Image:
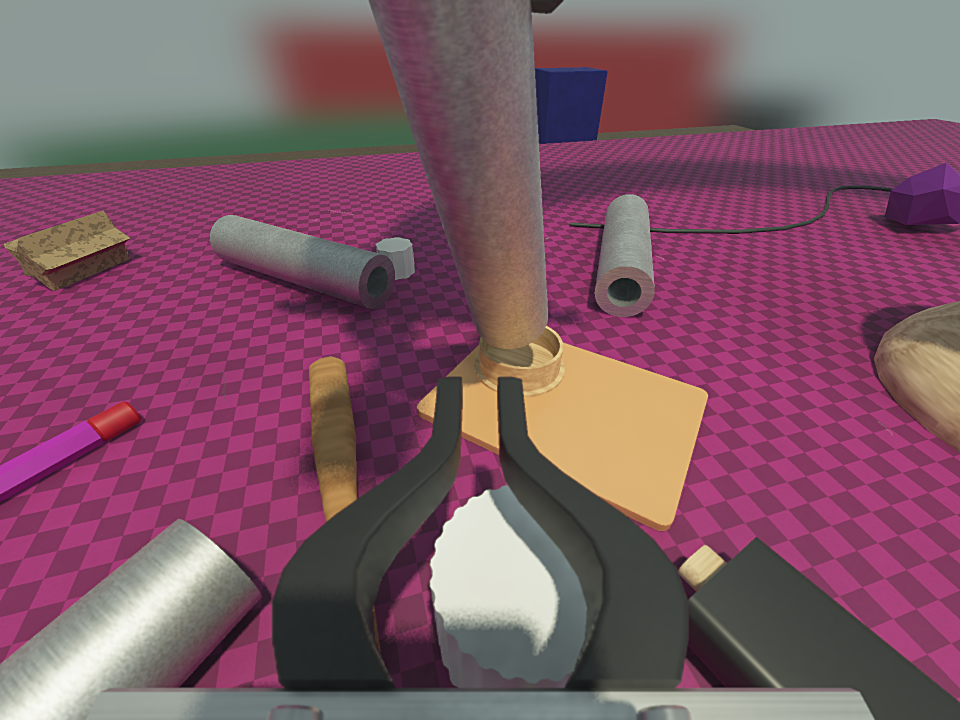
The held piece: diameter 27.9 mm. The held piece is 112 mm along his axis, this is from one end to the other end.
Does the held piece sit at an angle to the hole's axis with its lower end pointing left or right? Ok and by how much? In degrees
Right, 8 deg
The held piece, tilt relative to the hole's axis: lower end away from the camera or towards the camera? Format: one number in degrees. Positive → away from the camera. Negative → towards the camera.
+24
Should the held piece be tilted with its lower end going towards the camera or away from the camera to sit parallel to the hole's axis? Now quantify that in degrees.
Towards, 24 deg
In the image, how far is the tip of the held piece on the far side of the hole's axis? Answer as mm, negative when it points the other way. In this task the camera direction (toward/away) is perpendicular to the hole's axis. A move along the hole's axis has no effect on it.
-2.7
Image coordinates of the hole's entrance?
(521, 342)
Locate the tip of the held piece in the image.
(511, 317)
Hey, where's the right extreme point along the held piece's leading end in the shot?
(548, 316)
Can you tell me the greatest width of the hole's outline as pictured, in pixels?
77 px
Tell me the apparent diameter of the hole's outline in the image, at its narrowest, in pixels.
45 px
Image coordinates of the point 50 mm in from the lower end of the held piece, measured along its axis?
(491, 216)
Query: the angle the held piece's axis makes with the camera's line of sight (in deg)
35 deg
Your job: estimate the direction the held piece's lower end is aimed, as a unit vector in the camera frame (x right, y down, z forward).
[0.17, 0.47, 0.86]
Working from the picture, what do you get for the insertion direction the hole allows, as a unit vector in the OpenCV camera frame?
[0.00, 0.78, 0.62]
